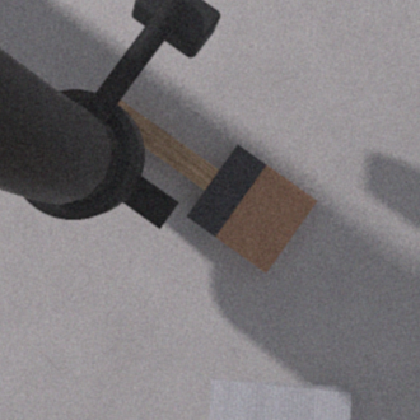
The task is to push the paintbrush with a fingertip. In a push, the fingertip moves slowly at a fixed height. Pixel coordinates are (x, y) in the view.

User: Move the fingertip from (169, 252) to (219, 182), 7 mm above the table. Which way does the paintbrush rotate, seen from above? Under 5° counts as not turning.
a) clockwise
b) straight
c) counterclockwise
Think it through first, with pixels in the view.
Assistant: In the view, it goes mostly up.
The center of mass is at (218, 184).
The push's line passes through the center of mass.
Pushing up, through the center of mass, slides it with almost no turn.
Answer: b
